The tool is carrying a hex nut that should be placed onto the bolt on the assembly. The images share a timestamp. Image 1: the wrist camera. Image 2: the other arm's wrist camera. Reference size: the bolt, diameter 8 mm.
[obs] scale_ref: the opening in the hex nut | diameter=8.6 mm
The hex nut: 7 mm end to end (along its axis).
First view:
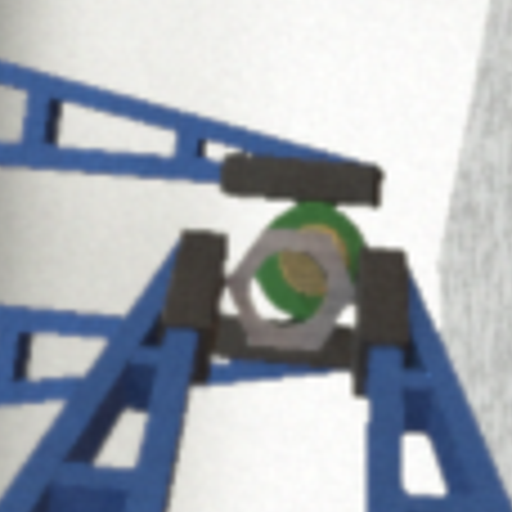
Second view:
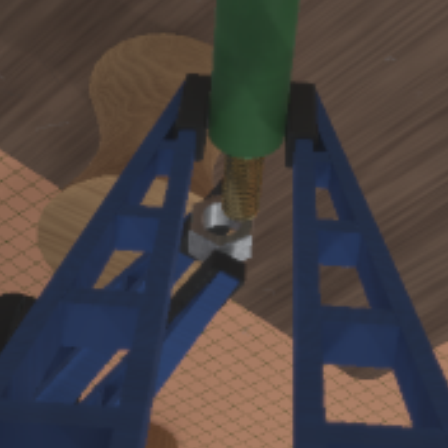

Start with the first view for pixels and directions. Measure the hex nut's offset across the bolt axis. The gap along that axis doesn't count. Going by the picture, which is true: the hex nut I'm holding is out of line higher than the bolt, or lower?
lower
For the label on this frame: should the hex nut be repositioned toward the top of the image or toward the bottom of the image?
Top
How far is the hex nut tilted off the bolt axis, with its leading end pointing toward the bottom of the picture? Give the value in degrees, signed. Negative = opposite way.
0
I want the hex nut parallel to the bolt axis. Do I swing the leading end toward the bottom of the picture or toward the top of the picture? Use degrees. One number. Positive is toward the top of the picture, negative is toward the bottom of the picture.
0
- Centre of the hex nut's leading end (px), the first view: (287, 288)
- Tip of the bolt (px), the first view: (314, 259)
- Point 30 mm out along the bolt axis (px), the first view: (318, 256)
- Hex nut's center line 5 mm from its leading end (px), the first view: (290, 288)
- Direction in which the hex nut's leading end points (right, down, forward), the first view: [-0.13, 0.19, 0.97]
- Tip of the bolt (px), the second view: (240, 208)
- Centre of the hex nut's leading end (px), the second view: (222, 218)
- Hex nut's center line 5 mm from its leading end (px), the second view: (221, 235)
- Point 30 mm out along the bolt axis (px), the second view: (231, 306)
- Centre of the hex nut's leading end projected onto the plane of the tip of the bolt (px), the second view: (222, 217)
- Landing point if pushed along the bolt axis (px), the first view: (287, 288)
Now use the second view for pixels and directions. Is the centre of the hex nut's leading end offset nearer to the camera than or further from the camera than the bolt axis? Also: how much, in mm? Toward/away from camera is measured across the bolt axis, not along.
Nearer, 2.7 mm
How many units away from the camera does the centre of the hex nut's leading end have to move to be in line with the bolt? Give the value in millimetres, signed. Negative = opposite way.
2.7
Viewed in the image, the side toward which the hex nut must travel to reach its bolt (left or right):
Right
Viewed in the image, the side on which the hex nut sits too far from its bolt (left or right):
Left
